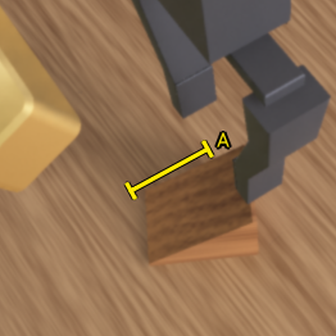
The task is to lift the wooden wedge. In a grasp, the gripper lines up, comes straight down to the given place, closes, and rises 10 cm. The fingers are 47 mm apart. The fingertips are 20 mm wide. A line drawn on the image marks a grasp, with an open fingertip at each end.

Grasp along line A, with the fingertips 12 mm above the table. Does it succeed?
No
